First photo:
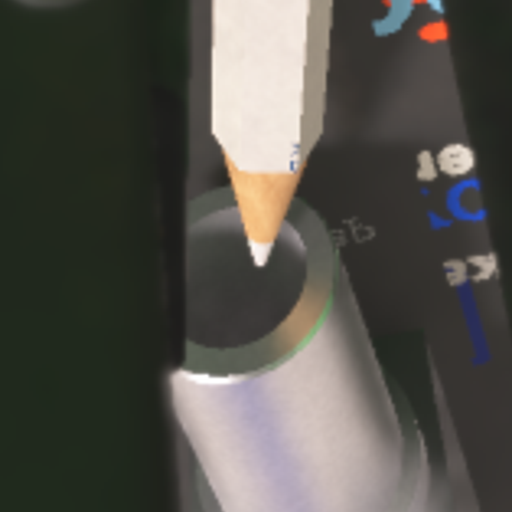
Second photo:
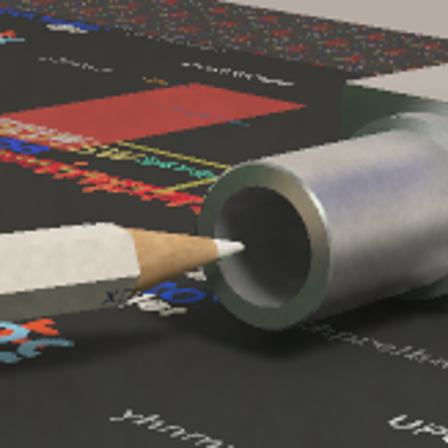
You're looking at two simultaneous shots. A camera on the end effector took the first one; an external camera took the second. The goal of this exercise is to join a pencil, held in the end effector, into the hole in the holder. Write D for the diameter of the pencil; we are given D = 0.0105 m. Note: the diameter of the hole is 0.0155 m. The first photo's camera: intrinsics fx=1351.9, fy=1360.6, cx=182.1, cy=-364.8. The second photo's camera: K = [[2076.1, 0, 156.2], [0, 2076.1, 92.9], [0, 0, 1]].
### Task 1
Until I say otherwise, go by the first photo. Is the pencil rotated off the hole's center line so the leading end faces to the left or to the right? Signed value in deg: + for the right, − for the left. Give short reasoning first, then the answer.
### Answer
Leading end at (260, 261)
30 mm back along its center line: (270, 45)
If it were straight, that would be at (179, 56)
The difference has a component of 88.4 px to the right
At about 11.09 px/mm, that's 88.4 / 11.09 = 8.0 mm
Its rear end leans asin(8.0 / 30) = 15° that way, so its leading end points to the left
So: -15
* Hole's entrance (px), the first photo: (232, 274)
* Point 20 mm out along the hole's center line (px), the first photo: (178, 144)
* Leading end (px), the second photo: (241, 246)
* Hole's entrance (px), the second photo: (261, 246)
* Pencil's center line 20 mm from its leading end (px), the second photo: (109, 264)
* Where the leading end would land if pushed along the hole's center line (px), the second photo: (242, 246)
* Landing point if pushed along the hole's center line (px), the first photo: (261, 263)
